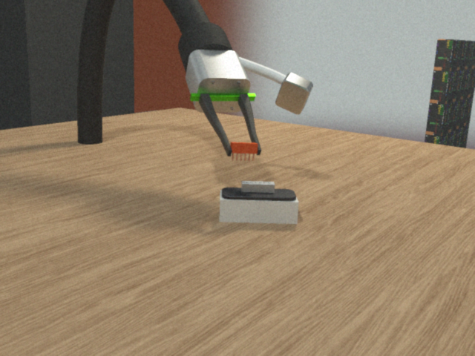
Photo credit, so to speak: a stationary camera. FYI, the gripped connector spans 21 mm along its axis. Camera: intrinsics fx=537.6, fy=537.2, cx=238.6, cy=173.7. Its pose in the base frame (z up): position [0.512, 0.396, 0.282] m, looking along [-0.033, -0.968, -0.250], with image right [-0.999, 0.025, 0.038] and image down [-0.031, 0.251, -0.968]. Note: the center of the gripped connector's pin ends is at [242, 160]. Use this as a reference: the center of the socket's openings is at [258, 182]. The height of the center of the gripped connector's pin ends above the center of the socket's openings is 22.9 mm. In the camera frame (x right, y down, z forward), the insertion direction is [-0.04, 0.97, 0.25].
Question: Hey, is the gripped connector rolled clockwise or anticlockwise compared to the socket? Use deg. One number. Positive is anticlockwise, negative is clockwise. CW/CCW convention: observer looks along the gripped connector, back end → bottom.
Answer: 18

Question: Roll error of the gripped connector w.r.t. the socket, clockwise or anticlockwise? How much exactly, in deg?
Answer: anticlockwise, 18°

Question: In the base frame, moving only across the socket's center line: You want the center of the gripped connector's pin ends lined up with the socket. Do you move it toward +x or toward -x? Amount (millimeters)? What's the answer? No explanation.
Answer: -x, 18.2 mm

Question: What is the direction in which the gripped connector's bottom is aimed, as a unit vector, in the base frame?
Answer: [0.04, 0.08, -1.00]

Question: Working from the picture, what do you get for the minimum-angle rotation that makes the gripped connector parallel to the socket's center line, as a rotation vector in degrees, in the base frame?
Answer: [-4, 3, 0]

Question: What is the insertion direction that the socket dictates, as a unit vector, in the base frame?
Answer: [0.00, 0.00, -1.00]

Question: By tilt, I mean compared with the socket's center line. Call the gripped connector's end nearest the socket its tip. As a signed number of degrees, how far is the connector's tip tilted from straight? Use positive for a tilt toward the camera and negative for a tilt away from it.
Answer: +5°

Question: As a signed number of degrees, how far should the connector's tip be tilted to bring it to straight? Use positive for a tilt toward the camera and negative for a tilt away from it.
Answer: -5°

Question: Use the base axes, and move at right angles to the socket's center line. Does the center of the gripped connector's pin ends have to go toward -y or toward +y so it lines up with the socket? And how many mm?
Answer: Can't tell exactly from this view: probably between 9.0 mm +y and 27.0 mm +y. I'd look again from closer, or from another side.

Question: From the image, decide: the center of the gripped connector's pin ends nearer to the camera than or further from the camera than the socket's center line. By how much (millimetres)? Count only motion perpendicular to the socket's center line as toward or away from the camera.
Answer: Hard to tell from this view: probably between 4.0 mm nearer and 15.0 mm further. A closer look or another angle would help.
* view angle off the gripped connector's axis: 82°
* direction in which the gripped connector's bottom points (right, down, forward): [-0.08, 0.98, 0.17]
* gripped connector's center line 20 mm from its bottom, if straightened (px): [243, 143]
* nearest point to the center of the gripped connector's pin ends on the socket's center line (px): [259, 163]
